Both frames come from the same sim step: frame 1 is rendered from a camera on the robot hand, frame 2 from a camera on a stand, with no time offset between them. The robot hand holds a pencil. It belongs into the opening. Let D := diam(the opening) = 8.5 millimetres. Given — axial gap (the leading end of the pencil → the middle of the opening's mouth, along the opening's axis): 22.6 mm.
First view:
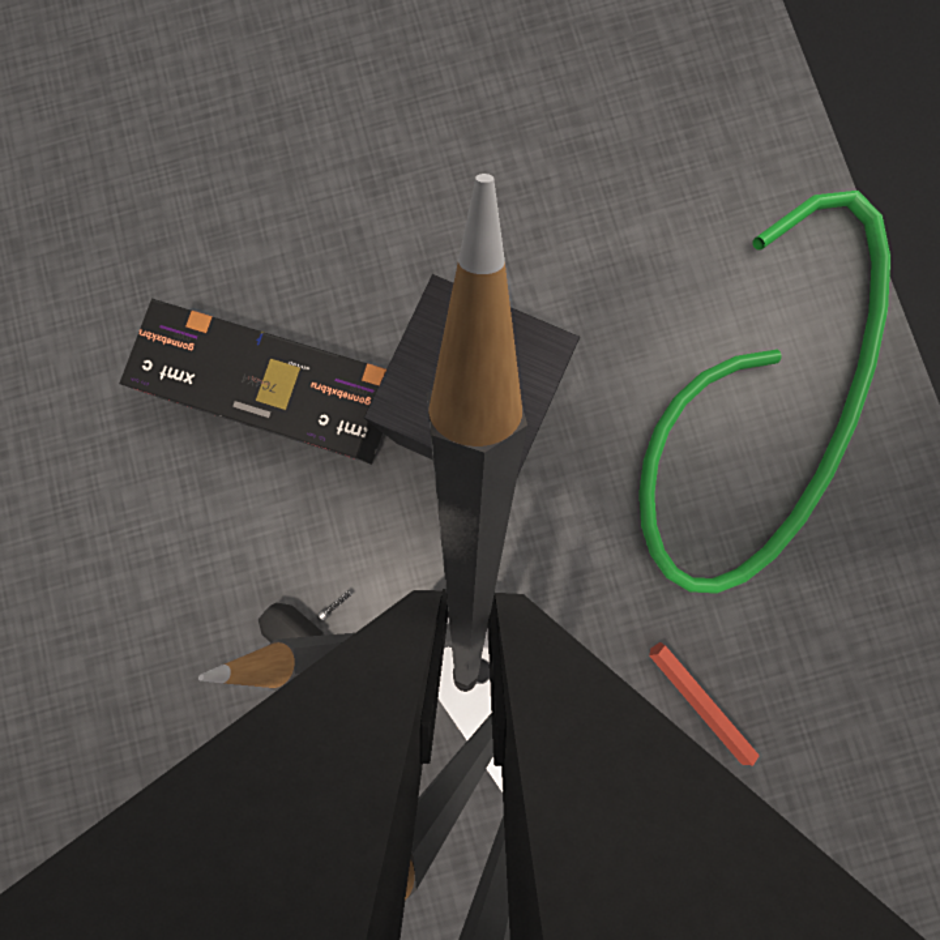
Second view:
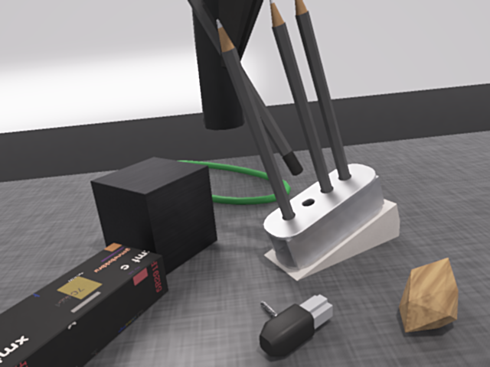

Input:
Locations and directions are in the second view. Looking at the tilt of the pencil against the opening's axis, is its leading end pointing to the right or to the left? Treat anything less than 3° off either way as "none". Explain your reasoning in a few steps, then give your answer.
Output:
Leading end at (298, 173)
50 mm back along its center line: (256, 103)
If it were straight, that would be at (274, 99)
The difference has a component of 18.5 px to the left
At about 1.74 px/mm, that's 18.5 / 1.74 = 10.6 mm
Its back end leans asin(10.6 / 50) = 12° that way, so its leading end points to the right
So: right

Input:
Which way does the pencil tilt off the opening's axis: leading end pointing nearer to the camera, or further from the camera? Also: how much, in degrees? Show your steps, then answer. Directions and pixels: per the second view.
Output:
If it were straight, the pencil would be seen about 61° from end-on
It's seen about 77° from end-on
Its back end leans 77 - 61 = 16° further from the camera, so its leading end points nearer to the camera
So: nearer, 16°

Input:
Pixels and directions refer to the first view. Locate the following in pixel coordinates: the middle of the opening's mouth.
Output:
(479, 670)

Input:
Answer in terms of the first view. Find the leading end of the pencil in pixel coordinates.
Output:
(465, 679)

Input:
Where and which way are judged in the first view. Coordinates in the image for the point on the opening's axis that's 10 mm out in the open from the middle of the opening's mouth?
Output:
(473, 674)

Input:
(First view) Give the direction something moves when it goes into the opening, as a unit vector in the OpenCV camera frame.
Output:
[0.21, 0.30, 0.93]

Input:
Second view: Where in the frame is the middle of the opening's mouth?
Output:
(308, 202)

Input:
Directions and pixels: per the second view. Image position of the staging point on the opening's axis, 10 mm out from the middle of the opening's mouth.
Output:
(304, 189)

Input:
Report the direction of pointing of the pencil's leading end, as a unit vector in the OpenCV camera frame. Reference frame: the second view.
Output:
[0.53, 0.83, 0.16]

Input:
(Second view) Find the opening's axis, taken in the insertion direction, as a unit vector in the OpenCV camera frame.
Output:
[0.34, 0.82, 0.46]

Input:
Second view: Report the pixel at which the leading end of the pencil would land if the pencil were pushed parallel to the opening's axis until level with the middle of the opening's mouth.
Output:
(308, 202)

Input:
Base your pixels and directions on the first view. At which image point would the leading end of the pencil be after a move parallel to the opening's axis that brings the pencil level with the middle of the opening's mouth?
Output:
(479, 670)

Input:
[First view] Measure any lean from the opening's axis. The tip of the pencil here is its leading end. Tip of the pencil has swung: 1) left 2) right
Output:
1

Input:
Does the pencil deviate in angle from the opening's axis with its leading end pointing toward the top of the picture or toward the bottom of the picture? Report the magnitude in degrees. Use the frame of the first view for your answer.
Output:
down, 15°

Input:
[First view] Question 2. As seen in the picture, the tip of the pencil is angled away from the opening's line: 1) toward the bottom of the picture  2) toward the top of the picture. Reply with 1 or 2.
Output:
1
